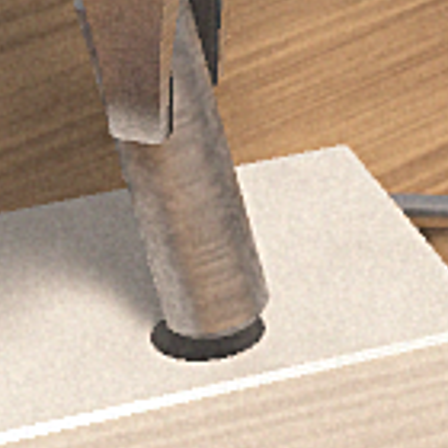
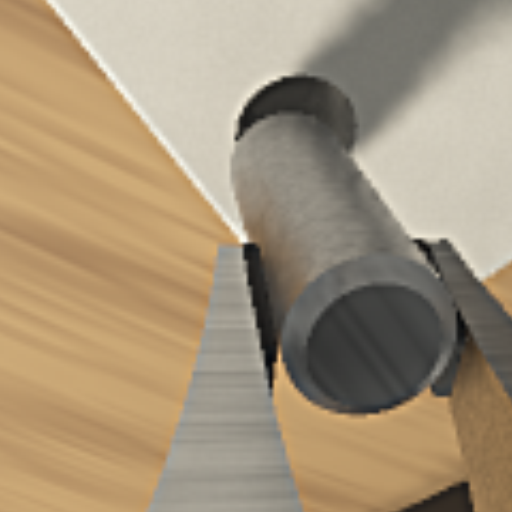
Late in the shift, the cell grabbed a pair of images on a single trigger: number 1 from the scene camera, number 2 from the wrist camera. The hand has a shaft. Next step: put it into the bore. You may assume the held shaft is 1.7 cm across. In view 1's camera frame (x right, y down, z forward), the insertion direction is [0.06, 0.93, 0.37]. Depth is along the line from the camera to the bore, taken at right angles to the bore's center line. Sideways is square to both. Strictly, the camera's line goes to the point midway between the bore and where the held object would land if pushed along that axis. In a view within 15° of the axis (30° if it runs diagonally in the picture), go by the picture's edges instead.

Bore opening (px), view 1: (207, 332)
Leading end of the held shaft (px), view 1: (221, 319)
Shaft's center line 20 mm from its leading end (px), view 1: (189, 206)
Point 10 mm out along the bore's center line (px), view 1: (202, 277)
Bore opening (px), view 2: (297, 132)
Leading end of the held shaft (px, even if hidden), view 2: (285, 165)
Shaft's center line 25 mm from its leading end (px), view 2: (314, 223)
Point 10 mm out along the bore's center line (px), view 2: (307, 162)
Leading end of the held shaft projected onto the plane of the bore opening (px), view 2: (282, 153)
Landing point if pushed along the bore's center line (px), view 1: (223, 340)
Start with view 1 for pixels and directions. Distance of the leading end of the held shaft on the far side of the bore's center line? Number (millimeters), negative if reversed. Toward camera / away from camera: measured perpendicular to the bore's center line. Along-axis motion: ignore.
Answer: -3
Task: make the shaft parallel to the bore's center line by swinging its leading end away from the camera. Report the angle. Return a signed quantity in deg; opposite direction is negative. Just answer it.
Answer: +4
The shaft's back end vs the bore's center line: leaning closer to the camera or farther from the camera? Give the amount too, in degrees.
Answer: 4° farther
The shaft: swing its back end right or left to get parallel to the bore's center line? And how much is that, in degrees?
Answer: 9° right
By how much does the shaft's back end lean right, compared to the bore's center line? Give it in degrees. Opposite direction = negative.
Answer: -9
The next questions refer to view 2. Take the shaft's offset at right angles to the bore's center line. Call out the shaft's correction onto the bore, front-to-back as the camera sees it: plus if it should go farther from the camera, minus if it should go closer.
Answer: -3 mm
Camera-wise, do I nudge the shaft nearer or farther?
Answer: nearer
